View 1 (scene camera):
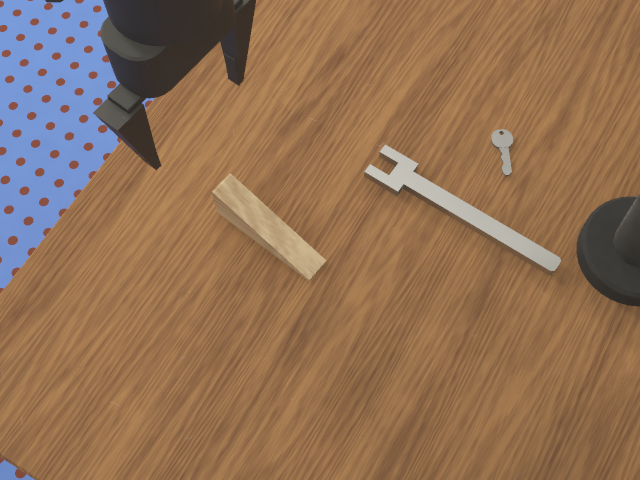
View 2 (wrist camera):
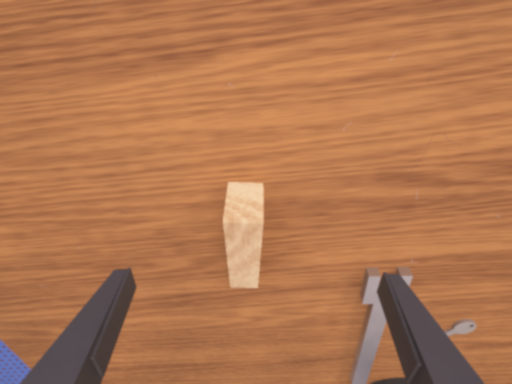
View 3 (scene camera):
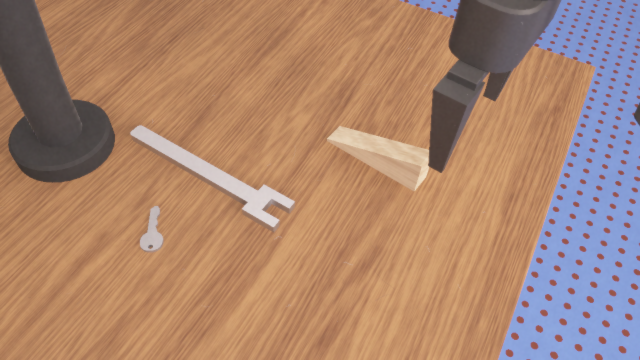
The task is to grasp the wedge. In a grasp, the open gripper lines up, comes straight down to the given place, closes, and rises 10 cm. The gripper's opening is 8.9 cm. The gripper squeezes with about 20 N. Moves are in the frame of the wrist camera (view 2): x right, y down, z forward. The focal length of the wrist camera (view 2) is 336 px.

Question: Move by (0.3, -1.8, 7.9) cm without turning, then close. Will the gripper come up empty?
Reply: No

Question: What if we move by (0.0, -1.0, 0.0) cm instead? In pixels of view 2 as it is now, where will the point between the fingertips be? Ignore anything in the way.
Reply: (257, 252)

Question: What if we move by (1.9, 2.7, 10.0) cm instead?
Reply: (285, 281)
